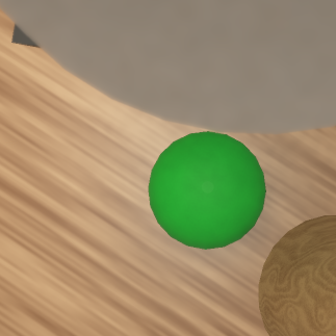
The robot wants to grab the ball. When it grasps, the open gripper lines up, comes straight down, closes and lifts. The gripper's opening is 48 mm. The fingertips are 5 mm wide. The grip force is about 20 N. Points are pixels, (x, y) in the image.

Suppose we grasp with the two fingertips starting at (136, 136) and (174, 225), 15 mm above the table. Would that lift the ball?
No
